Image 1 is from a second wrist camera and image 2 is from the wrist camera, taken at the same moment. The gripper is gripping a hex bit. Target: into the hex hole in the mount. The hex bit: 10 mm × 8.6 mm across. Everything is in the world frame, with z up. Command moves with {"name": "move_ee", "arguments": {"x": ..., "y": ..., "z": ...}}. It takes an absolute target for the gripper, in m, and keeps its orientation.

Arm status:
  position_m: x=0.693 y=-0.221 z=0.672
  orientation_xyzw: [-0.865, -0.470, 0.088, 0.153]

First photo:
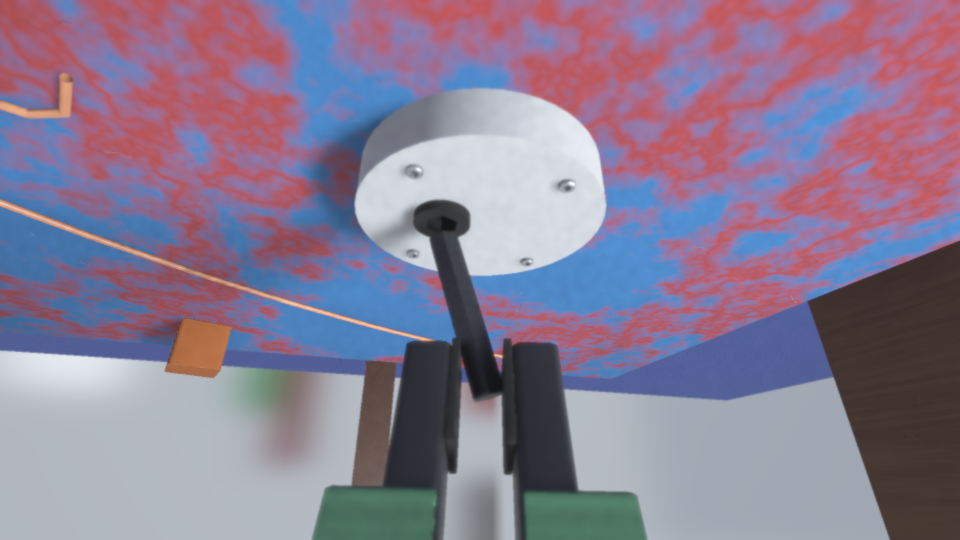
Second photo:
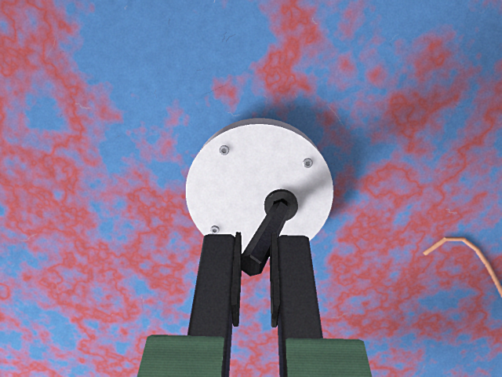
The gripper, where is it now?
x=0.693 y=-0.221 z=0.672
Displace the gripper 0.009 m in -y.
{"name": "move_ee", "arguments": {"x": 0.693, "y": -0.230, "z": 0.672}}
